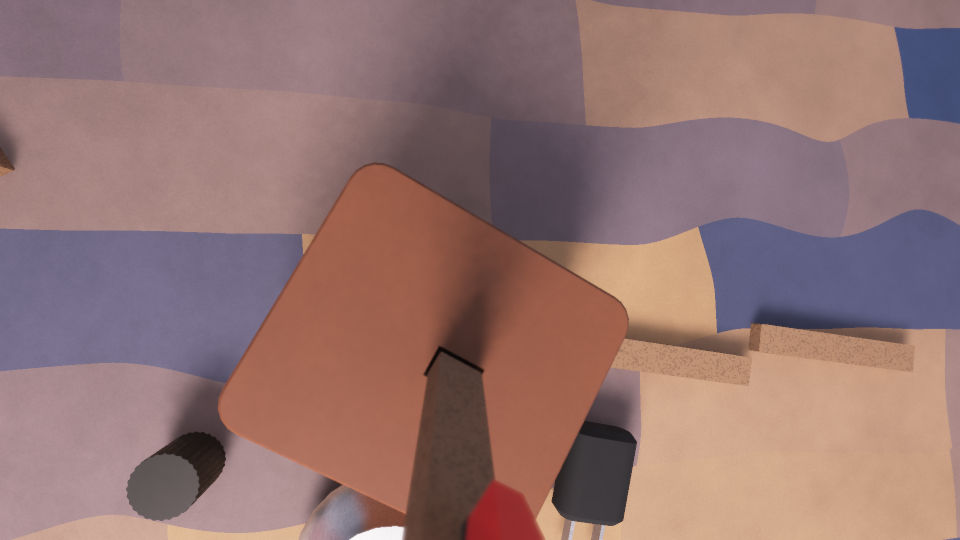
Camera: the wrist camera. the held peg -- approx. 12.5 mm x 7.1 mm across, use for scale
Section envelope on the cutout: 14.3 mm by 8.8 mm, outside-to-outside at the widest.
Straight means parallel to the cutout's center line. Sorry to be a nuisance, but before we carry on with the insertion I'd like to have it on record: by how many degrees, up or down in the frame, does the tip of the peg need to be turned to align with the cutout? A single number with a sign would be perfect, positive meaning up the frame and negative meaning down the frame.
-13.6°

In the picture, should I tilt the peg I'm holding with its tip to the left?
Yes

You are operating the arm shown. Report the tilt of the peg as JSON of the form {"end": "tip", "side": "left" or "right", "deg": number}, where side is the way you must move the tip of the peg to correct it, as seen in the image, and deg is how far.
{"end": "tip", "side": "left", "deg": 7.5}
